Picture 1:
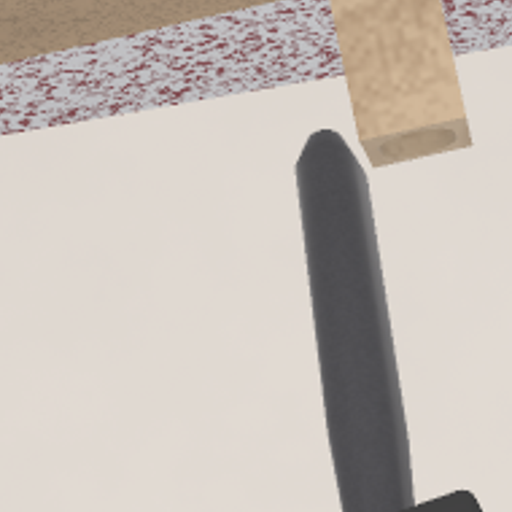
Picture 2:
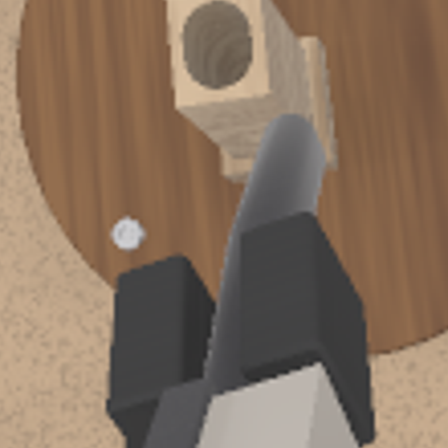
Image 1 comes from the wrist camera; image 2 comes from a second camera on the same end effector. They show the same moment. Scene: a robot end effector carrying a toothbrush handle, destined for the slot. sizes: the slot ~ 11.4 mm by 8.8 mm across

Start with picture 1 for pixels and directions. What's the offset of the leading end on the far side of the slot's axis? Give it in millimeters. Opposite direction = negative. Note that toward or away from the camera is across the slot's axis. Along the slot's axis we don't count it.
-13.0
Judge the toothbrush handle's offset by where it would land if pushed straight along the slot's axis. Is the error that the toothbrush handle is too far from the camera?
No
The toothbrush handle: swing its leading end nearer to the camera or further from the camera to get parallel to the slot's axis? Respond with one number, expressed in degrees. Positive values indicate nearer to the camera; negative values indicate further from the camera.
30
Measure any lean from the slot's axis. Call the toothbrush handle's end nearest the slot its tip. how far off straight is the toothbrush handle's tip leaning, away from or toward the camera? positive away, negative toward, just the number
+30°
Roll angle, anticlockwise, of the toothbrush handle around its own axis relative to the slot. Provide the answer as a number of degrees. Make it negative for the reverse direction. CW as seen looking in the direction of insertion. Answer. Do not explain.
12
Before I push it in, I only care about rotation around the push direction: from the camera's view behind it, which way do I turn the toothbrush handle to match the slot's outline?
Clockwise
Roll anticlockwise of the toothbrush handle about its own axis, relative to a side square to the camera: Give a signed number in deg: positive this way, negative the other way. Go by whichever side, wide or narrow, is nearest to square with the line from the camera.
19
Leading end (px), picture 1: (327, 146)
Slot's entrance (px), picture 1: (418, 143)
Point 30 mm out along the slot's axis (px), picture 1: (474, 403)
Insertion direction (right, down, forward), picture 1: [-0.21, -0.97, 0.16]
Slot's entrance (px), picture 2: (217, 44)
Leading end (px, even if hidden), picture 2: (297, 138)
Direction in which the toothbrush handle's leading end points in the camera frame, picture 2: [0.09, -0.24, 0.97]
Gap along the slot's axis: 1.4 mm
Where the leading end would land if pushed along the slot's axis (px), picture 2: (299, 140)
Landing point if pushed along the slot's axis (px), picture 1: (325, 133)
